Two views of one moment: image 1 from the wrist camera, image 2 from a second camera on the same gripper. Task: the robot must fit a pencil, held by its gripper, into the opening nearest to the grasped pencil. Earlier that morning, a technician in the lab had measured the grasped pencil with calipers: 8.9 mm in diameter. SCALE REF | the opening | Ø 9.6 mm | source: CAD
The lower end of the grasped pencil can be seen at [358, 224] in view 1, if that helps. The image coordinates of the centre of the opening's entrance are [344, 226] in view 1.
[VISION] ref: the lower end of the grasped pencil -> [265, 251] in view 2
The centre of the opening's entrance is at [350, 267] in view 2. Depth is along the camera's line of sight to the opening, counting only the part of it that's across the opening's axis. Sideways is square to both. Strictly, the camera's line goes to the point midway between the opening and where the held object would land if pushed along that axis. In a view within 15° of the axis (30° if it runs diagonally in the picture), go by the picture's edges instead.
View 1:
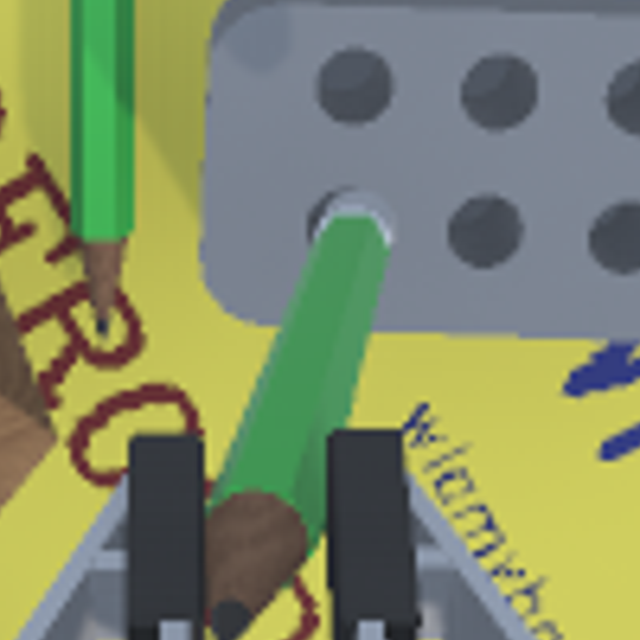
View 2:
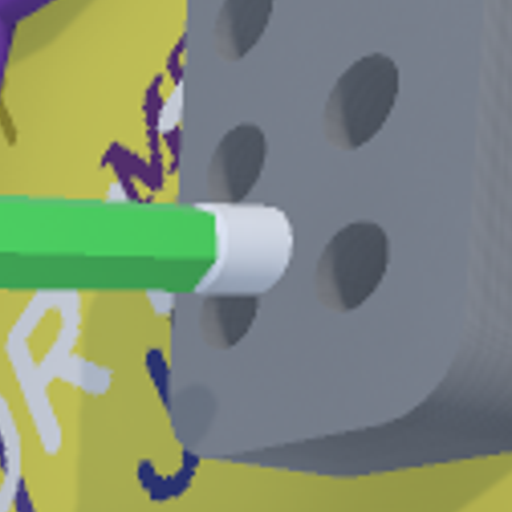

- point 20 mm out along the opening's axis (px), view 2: [217, 231]
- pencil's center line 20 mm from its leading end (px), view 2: [122, 246]
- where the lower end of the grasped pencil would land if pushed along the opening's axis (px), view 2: [328, 267]

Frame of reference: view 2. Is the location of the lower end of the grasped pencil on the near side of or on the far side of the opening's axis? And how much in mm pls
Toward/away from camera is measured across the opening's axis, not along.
far side, 3 mm

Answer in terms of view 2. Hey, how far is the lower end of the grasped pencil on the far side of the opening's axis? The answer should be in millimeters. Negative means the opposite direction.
+3
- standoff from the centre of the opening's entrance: 10 mm
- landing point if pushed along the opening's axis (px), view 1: [352, 203]
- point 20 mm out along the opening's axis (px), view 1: [356, 271]

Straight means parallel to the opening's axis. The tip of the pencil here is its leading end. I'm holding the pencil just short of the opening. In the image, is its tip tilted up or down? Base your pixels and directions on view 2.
Up

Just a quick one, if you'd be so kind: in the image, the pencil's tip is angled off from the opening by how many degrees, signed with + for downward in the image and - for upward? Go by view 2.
-8°
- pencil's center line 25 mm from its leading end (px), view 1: [340, 279]
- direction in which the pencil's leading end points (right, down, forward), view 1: [0.21, -0.31, 0.93]

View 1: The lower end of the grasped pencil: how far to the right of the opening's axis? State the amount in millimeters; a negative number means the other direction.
+2
